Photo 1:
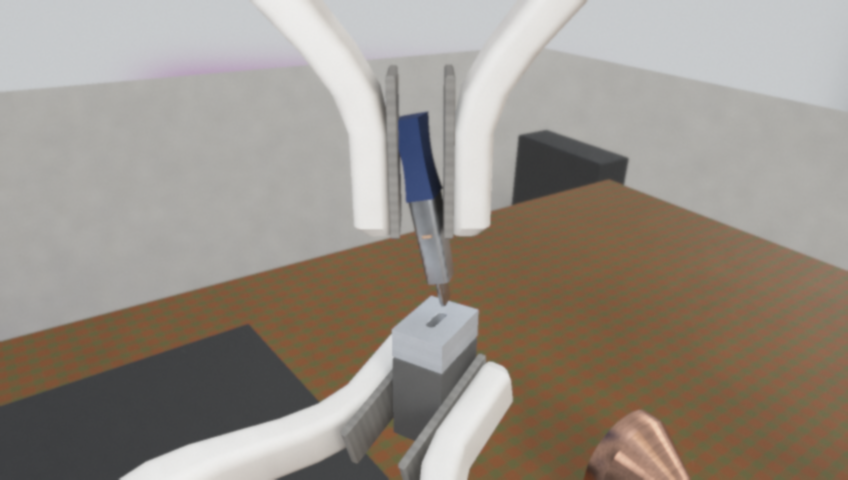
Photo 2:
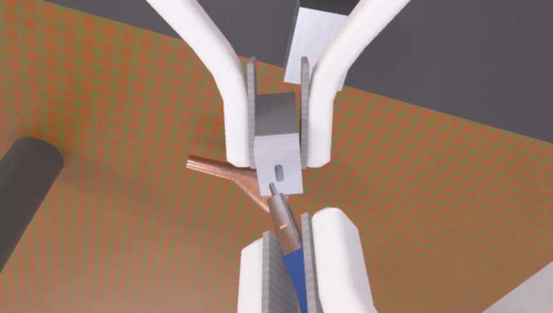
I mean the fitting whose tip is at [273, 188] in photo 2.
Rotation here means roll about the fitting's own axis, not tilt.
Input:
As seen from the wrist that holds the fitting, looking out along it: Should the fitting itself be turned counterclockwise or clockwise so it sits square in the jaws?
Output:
counterclockwise

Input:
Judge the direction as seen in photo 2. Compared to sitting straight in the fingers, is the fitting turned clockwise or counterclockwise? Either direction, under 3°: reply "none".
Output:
clockwise

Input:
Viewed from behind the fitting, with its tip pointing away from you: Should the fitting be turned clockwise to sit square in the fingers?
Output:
no

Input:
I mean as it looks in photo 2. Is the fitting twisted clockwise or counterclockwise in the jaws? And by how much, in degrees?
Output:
clockwise, 14°
